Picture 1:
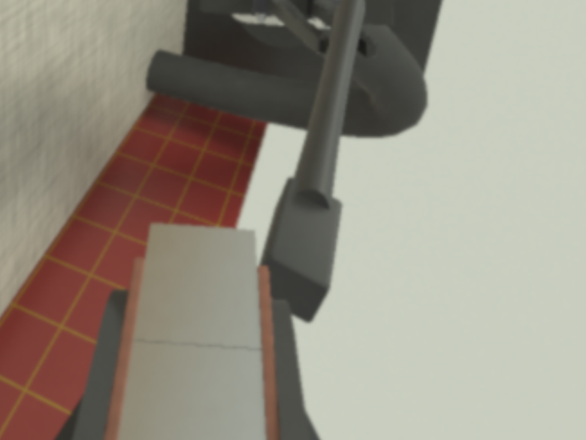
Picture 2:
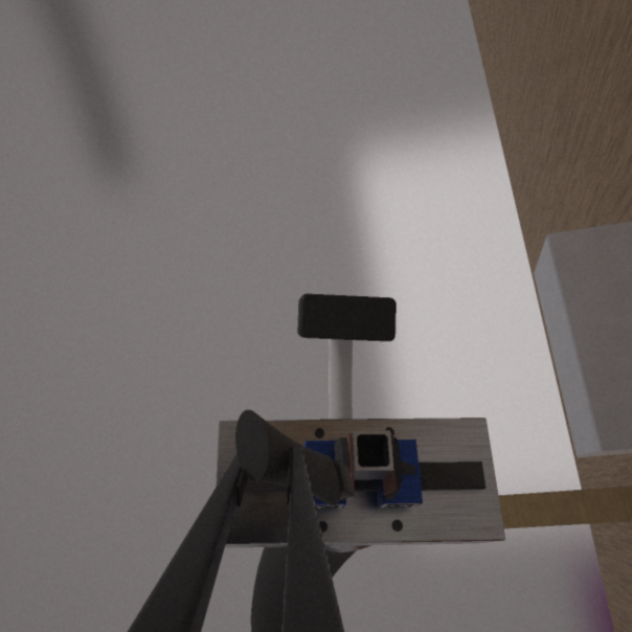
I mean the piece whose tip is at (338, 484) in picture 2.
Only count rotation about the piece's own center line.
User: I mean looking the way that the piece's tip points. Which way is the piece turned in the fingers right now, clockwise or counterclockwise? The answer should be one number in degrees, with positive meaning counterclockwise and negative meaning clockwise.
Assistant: 11
